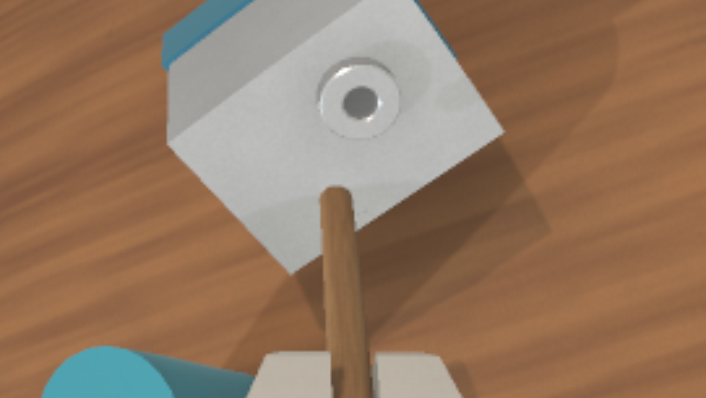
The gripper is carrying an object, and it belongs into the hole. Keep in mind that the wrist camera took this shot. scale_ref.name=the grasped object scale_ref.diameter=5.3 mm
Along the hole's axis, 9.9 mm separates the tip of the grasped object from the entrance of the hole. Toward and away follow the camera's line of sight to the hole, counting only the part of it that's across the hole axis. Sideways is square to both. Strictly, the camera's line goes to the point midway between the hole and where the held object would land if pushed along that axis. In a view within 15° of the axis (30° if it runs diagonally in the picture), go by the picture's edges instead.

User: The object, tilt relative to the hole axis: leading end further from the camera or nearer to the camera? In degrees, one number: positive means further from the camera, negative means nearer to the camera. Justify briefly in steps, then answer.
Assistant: If it were straight, the object would be seen about 31° from end-on
It's seen about 28° from end-on
Its back end leans 31 - 28 = 3° nearer to the camera, so its leading end points further from the camera
Answer: +3
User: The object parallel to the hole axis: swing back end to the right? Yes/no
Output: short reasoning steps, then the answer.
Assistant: Leading end at [335, 198]
30 mm back along its center line: [344, 302]
If it were straight, that would be at [367, 306]
The difference has a component of 20.4 px to the left
At about 7.36 px/mm, that's 20.4 / 7.36 = 2.8 mm
Its back end leans asin(2.8 / 30) = 5° that way, so its leading end points to the right
Answer: yes
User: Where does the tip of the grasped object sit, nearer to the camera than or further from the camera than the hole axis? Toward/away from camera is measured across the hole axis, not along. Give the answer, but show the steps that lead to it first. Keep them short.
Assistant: Leading end at [335, 198], hole at [361, 104]
Gap along the axis ≈ 9.9 mm
Pushed straight in, it lands at [327, 170]
Its miss has a component of 51.2 px further from the camera
Scale that way ≈ 5.26 px/mm
Offset = 51.2 / 5.26 = 9.7 mm
Answer: further
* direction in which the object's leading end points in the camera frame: [0.04, -0.59, 0.81]
